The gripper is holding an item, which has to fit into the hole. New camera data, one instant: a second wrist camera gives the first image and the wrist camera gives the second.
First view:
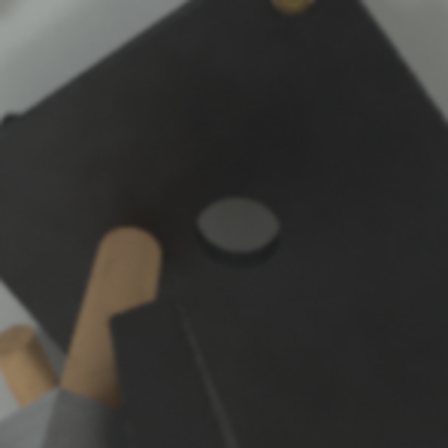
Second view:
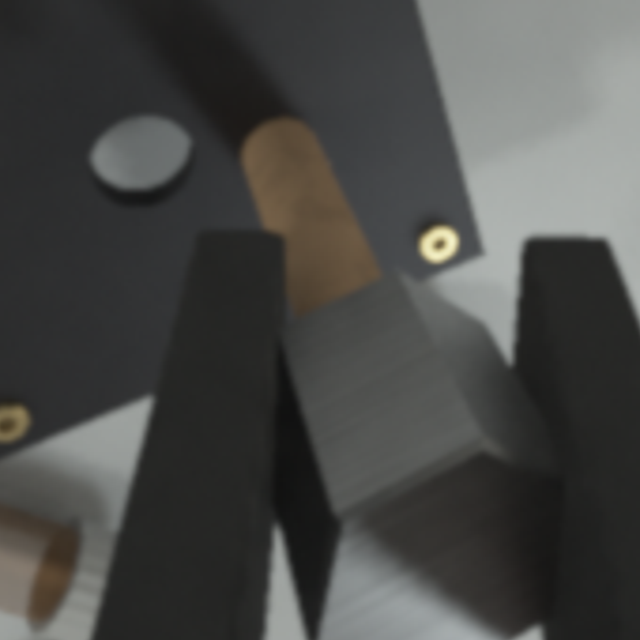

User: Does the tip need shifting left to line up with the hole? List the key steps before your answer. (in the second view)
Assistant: Tip at [280, 153], hole at [143, 163]
Gap along the axis ≈ 0.2 mm
Pushed straight in, it lands at [280, 152]
Its miss has a component of 134.7 px right
Scale that way ≈ 9.26 px/mm
Offset = 134.7 / 9.26 = 14.5 mm
Answer: Yes
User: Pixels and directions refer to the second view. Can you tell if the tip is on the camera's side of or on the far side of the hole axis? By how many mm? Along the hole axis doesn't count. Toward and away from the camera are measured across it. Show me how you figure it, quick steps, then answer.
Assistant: The second view: tip at [280, 153], hole at [143, 163]
The first view: tip at [130, 254], hole at [237, 234]
Let g be the gap along the axis, d the offset away from the second view's camera, and s the offset to the right in the second view
s ≈ 14.5 mm
In the second view it looks 1.9 mm out along the axis: 0.49 g + 0.87 d - 0.11 s = 1.9
In the first view it looks 3.6 mm out along the axis: 0.53 g - 0.72 d + 0.44 s = 3.6
Solving: g = 0.1 mm, d = 3.9 mm
Answer: Far side, 3.9 mm
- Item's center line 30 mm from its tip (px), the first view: [94, 411]
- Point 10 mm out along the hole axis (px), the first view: [237, 277]
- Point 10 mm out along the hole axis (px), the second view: [150, 212]
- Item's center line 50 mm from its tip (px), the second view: [424, 505]
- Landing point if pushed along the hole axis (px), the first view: [130, 253]
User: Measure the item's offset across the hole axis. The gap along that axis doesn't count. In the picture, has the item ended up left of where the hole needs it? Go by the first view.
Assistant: Yes
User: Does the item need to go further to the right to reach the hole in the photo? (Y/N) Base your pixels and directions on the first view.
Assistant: Y
